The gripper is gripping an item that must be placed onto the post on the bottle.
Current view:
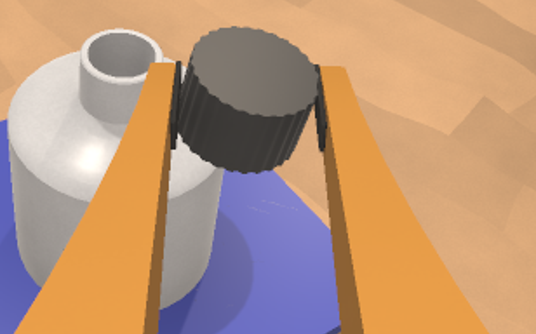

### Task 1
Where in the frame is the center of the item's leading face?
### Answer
[235, 126]
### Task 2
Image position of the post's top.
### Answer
[121, 54]
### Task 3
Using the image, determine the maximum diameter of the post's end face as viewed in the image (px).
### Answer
84 px
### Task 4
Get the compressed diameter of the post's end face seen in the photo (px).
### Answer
54 px
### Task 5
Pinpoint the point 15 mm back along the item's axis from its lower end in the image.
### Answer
[254, 72]
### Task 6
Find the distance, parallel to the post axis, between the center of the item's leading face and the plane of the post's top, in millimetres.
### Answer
7.6 mm
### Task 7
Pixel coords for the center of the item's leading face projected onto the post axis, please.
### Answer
[123, 28]
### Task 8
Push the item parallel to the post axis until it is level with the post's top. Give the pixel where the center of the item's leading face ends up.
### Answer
[231, 152]
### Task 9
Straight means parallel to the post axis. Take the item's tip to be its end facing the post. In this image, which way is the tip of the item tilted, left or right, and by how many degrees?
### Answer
Left, 7 degrees
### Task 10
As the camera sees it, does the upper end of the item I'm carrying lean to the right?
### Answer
Yes
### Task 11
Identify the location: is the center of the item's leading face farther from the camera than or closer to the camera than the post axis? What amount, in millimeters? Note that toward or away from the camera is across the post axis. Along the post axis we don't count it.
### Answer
closer, 26.7 mm
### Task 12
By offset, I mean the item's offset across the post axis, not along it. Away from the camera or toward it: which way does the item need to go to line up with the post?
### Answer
away
